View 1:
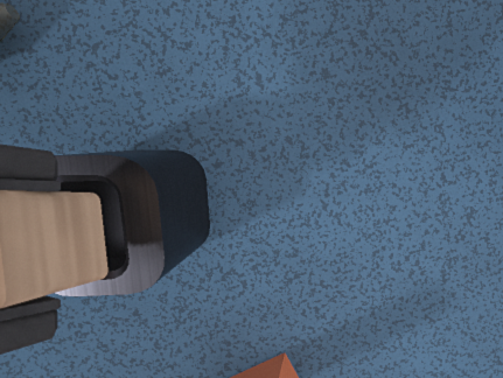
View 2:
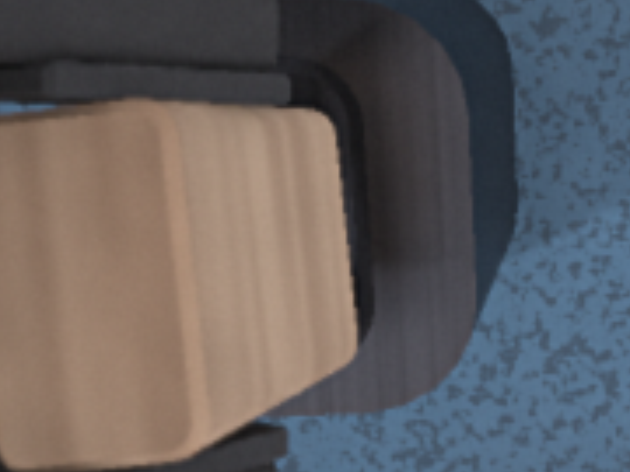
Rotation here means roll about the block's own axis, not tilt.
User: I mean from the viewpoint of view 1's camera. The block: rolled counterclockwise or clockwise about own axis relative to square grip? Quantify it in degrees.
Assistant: Counterclockwise, 6 degrees
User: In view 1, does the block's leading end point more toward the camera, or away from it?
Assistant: Away
